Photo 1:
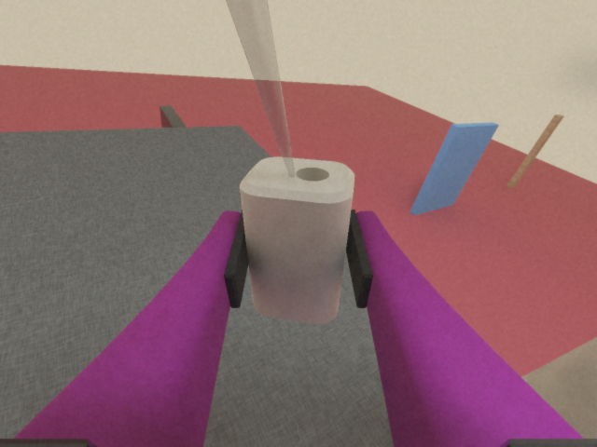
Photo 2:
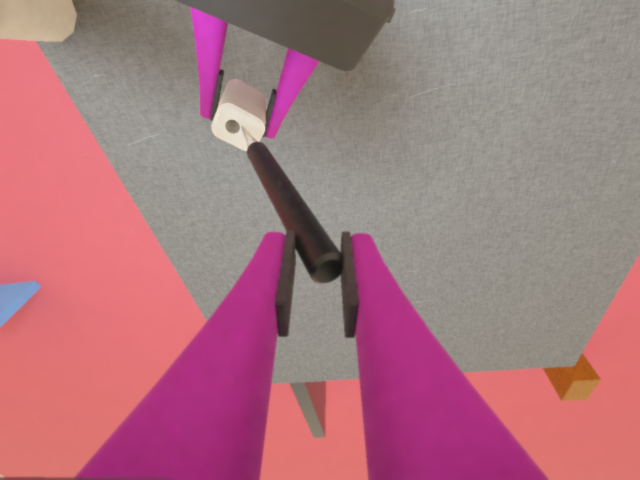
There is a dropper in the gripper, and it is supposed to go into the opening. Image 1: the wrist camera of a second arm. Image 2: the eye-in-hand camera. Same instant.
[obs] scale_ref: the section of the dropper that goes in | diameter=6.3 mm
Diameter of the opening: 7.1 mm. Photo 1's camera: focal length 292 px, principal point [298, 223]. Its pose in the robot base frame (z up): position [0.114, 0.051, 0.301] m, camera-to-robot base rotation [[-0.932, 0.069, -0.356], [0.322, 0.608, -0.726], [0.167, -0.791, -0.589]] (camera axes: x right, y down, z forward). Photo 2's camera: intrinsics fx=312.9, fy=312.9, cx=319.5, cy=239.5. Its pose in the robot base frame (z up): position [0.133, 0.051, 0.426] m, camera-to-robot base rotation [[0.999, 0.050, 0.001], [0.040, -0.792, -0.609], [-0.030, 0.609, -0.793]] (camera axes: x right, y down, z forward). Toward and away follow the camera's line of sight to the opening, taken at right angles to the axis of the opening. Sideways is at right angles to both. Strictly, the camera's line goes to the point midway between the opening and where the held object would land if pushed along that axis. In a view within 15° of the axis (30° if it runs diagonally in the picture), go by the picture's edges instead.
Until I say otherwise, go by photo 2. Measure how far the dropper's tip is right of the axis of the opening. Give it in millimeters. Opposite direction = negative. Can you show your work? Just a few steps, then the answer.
Tip at [242, 126], opening at [232, 126]
Gap along the axis ≈ 0.3 mm
Pushed straight in, it lands at [242, 126]
Its miss has a component of 9.3 px right
Scale that way ≈ 2.17 px/mm
Offset = 9.3 / 2.17 = 4.3 mm
Answer: 4.3

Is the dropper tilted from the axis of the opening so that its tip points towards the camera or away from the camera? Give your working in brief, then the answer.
Tip at [242, 126]
50 mm back along its center line: [264, 164]
If it were straight, that would be at [231, 183]
The difference has a component of 24.4 px towards the camera
At about 2.31 px/mm, that's 24.4 / 2.31 = 10.6 mm
Its back end leans asin(10.6 / 50) = 12° that way, so its tip points away from the camera
Answer: away

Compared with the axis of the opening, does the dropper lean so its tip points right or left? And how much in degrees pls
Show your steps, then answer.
Tip at [242, 126]
50 mm back along its center line: [264, 164]
If it were straight, that would be at [231, 183]
The difference has a component of 28.1 px right
At about 2.79 px/mm, that's 28.1 / 2.79 = 10.1 mm
Its back end leans asin(10.1 / 50) = 12° that way, so its tip points left
Answer: 12° left
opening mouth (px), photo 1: [312, 174]
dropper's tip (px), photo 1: [292, 175]
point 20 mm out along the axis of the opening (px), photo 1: [316, 68]
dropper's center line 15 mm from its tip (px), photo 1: [274, 106]
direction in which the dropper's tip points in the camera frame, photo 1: [0.19, 0.68, 0.71]
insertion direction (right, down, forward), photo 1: [-0.01, 0.83, 0.55]
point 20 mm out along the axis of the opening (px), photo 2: [227, 146]
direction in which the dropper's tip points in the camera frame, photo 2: [-0.36, -0.55, 0.76]
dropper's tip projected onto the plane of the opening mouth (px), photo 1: [292, 177]

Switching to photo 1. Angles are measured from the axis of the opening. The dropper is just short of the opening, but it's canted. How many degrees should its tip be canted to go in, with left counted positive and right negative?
+11°

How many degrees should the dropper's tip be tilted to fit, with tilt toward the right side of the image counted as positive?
-11°
